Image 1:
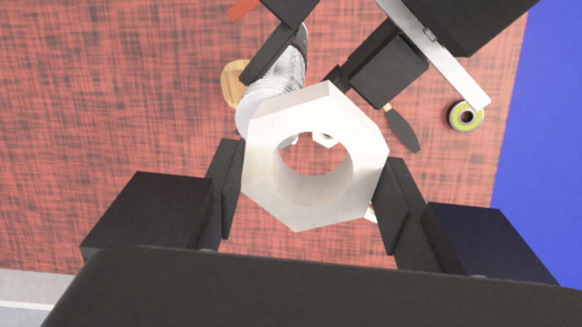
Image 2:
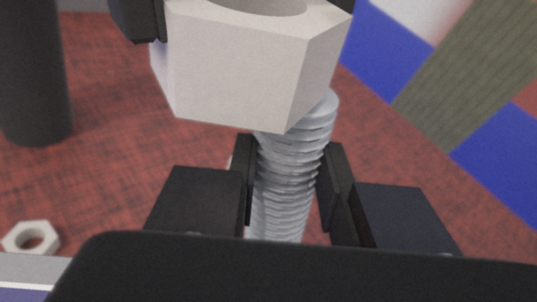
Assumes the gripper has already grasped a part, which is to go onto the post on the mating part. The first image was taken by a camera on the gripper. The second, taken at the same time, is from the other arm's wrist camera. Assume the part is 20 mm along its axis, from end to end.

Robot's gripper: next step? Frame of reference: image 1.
Tilt the part's tail end 3° right and 4° to the far side, pivoting on its leading end. Shift the part 15.7 mm left and 4.9 mm to the near side. Then guide it straight on.
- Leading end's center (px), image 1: (312, 144)
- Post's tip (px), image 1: (268, 121)
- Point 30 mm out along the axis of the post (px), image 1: (256, 166)
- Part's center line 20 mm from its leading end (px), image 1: (310, 170)
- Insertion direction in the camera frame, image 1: [0.04, -0.51, 0.86]
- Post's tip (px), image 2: (297, 92)
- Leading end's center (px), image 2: (240, 82)
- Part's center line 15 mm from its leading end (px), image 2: (247, 21)
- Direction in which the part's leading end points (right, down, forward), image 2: [-0.18, 0.73, 0.66]
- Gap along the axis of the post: 3.8 mm
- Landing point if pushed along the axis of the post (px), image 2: (239, 95)
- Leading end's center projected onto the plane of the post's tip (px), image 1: (312, 139)
